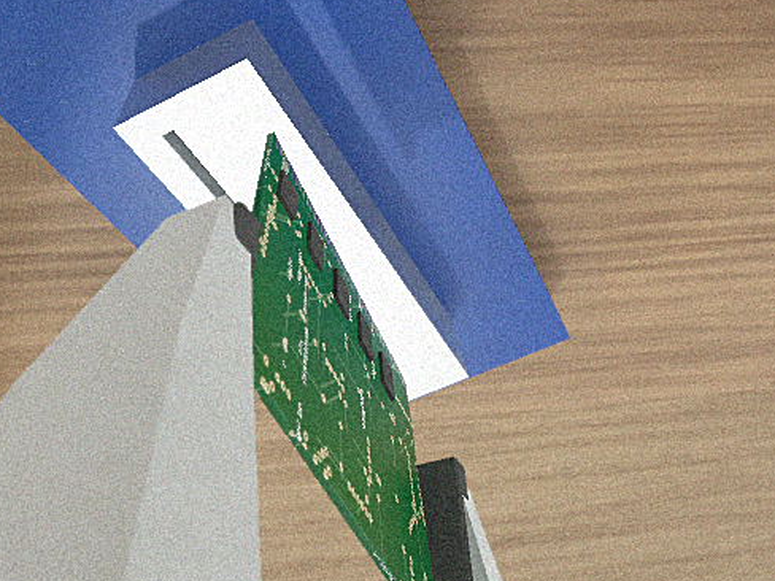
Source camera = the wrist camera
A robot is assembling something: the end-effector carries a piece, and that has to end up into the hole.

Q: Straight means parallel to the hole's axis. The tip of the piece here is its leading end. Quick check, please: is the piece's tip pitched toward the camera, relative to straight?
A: No
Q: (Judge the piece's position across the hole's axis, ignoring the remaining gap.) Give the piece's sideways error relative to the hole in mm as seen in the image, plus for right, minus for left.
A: +22.4 mm
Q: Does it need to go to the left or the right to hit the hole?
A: left
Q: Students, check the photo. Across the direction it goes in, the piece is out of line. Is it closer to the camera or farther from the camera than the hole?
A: Closer
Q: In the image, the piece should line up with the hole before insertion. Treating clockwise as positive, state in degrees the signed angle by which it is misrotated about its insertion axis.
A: +5°
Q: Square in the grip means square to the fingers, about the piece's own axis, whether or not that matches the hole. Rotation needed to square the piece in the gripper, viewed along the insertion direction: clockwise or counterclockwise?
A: Counterclockwise
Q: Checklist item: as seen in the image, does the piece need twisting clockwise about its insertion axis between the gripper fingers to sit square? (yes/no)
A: No
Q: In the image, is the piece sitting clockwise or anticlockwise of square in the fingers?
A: clockwise
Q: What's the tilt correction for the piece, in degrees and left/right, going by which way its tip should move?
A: 4° left
